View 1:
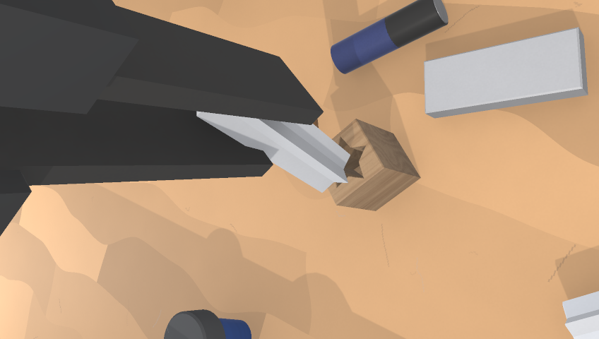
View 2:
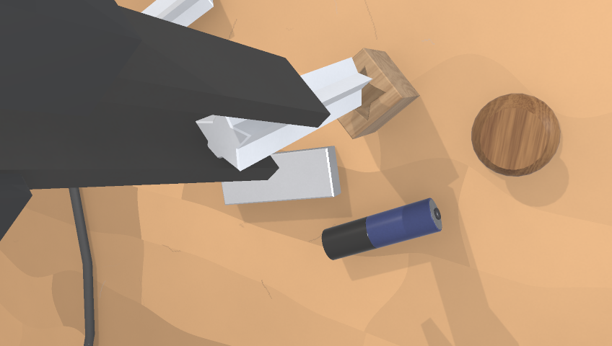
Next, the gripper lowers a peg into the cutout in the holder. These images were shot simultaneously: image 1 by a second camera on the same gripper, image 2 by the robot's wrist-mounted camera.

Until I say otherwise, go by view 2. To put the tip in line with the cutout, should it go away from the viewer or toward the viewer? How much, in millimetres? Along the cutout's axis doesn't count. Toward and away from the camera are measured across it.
0.1 mm away
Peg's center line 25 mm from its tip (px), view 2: x=316, y=97
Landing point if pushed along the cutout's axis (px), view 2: x=357, y=82
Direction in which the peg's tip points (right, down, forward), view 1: [0.47, 0.30, 0.83]
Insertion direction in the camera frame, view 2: [0.39, -0.16, 0.91]
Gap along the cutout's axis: 8.6 mm
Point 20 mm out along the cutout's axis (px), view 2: x=339, y=95
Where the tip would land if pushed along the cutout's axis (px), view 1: x=344, y=173
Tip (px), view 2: x=350, y=82
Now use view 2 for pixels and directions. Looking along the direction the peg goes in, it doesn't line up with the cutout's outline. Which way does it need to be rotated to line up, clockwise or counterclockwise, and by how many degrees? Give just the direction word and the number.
clockwise 5
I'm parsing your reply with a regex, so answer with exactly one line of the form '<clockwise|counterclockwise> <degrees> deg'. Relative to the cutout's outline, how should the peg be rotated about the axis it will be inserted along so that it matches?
clockwise 5 deg
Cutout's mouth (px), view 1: x=345, y=161
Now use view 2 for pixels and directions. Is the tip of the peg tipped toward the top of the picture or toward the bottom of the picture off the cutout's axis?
Up
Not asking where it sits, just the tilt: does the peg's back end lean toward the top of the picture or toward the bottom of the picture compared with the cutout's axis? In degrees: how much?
10 degrees down
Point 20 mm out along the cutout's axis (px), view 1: x=314, y=153
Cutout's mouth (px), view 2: x=357, y=94
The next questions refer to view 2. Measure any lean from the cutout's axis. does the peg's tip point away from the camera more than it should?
no
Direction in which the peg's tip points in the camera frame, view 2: [0.50, -0.33, 0.80]
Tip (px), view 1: x=331, y=170
